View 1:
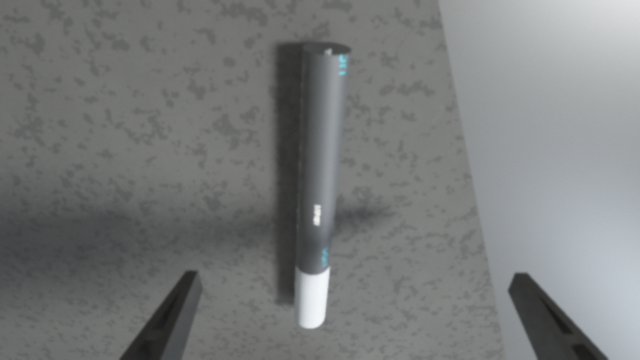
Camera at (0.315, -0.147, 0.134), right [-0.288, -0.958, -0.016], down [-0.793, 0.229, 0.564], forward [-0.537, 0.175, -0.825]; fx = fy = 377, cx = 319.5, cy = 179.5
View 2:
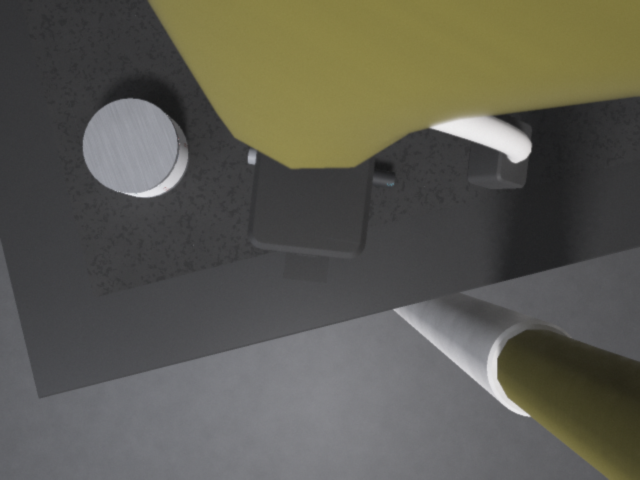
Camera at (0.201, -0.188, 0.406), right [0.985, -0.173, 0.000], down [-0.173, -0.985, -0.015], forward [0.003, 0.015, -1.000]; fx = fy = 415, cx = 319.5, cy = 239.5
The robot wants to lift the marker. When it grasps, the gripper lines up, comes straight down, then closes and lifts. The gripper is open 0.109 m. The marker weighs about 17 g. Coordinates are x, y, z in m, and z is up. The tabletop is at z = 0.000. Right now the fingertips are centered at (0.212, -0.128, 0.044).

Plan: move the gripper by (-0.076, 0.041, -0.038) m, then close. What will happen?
The fingers miss it, and close on air.

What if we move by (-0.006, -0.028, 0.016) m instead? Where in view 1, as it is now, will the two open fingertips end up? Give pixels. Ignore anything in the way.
(276, 317) and (628, 320)

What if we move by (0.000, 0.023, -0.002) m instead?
(146, 287) and (444, 289)
